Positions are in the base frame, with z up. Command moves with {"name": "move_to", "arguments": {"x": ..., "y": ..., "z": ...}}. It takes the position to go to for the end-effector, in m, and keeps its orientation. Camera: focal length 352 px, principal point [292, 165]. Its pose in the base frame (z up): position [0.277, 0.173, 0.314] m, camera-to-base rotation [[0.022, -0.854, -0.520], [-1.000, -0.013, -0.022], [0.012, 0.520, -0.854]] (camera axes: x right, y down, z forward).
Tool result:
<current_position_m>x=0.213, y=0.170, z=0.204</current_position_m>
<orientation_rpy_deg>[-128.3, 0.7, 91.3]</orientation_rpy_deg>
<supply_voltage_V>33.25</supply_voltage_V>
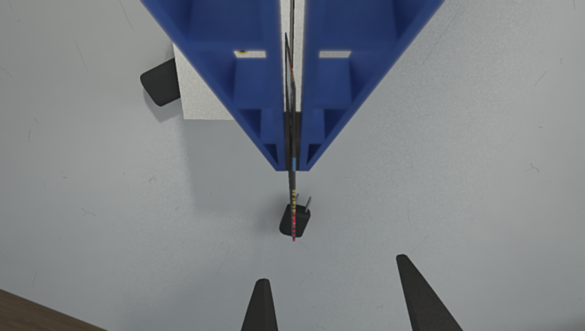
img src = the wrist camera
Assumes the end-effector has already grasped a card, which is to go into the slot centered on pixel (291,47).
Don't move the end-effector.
{"name": "move_to", "arguments": {"x": 0.213, "y": 0.170, "z": 0.204}}
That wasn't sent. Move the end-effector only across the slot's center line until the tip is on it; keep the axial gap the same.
{"name": "move_to", "arguments": {"x": 0.232, "y": 0.168, "z": 0.204}}
